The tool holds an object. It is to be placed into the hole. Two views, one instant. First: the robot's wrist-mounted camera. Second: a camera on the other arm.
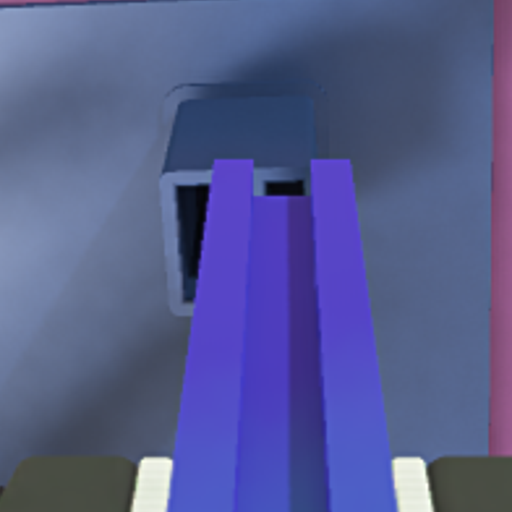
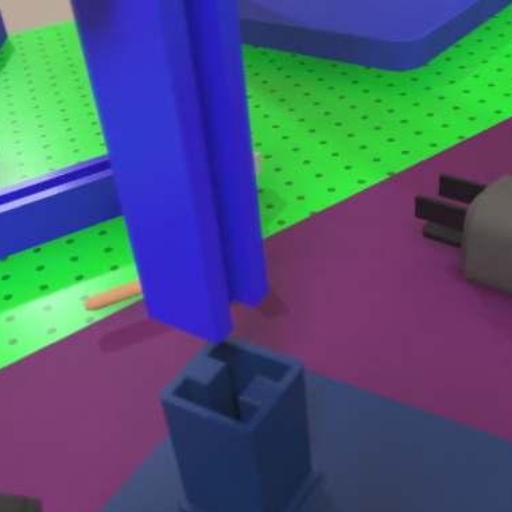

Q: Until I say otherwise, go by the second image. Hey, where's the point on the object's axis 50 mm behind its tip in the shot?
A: (159, 26)
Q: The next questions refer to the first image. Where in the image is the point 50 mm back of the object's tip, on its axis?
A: (282, 445)
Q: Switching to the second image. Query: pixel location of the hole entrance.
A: (231, 378)
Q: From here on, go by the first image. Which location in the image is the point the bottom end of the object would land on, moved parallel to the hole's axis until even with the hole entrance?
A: (282, 189)
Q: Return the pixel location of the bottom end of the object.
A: (282, 219)
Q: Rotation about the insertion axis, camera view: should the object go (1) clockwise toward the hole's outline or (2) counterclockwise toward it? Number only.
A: 2
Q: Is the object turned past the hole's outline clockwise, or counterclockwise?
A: clockwise
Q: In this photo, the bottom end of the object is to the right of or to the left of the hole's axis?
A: Right
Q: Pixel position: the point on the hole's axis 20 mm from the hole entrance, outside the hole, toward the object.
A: (238, 312)
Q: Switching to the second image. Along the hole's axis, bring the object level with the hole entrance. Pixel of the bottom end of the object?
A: (216, 349)
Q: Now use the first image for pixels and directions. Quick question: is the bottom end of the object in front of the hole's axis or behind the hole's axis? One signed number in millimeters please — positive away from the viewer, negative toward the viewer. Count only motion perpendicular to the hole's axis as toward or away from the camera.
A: -7
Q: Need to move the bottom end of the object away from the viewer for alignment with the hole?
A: Yes
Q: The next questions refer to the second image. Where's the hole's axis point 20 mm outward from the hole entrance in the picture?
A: (217, 291)
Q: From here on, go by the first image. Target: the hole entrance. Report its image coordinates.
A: (242, 242)
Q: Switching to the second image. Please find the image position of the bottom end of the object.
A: (209, 309)
